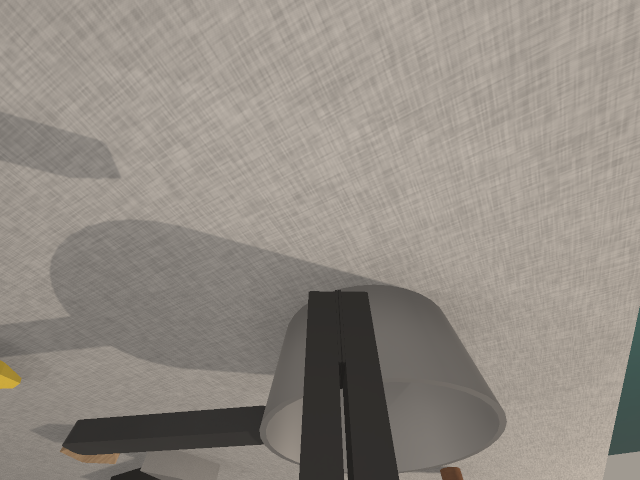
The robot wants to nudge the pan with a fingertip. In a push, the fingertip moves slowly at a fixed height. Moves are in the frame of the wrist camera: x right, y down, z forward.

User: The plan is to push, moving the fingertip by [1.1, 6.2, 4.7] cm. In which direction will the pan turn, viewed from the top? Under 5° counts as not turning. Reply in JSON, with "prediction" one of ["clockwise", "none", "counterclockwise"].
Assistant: {"prediction": "none"}

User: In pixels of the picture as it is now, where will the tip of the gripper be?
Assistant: [352, 398]

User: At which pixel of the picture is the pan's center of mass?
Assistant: [356, 374]

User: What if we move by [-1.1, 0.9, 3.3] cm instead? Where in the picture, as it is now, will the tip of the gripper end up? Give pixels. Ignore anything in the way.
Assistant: [311, 307]

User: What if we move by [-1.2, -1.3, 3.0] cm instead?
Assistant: [308, 263]

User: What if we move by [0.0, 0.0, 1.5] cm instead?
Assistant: [335, 296]

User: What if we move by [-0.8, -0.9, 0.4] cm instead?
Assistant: [315, 278]

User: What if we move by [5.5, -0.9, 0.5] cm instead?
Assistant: [474, 278]

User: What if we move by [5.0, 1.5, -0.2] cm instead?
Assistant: [469, 344]
